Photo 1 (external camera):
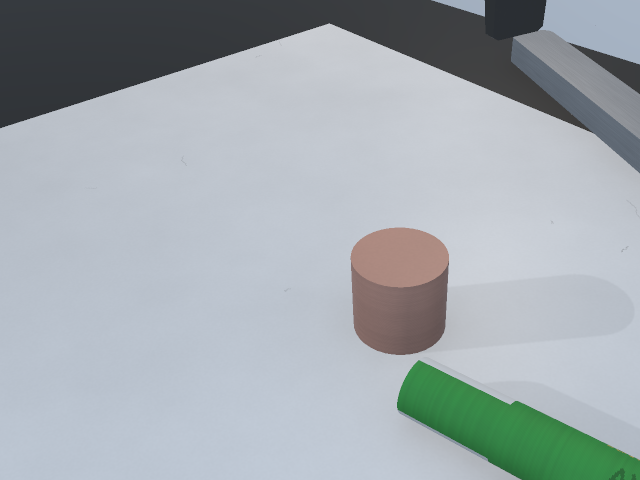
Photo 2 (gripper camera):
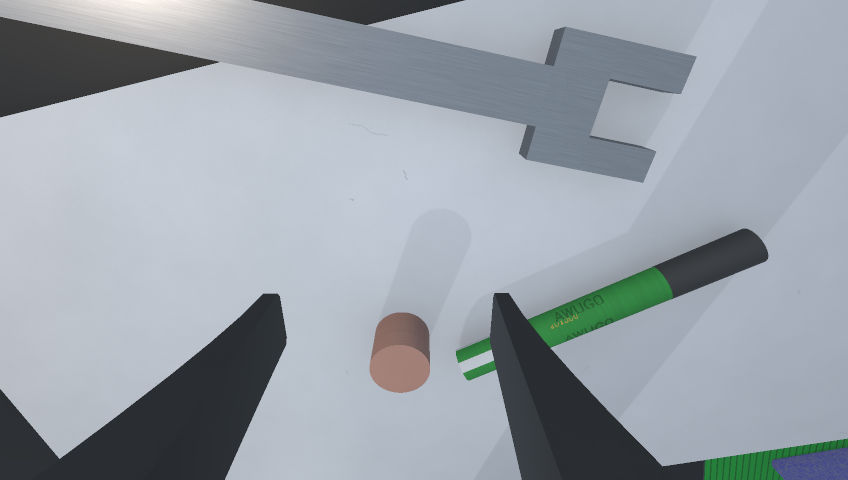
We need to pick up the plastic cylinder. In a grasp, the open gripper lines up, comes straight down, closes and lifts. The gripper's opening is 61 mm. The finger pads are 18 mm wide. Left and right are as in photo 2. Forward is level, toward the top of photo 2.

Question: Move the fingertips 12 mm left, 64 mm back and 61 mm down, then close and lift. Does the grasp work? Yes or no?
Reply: Yes

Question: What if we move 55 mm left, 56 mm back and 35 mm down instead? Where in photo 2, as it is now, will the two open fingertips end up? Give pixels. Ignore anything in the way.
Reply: (200, 379) and (342, 378)

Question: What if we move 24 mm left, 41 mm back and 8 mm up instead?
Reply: (217, 441) and (411, 441)

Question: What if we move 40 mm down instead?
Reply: (316, 257) and (474, 257)

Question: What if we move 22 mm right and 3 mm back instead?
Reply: (360, 325) and (566, 324)

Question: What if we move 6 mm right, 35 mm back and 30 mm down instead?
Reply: (335, 346) and (489, 346)

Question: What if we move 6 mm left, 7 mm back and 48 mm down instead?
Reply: (308, 264) and (456, 263)

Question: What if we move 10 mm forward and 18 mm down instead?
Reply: (296, 260) and (484, 259)

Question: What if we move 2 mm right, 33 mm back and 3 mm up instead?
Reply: (301, 408) and (491, 407)
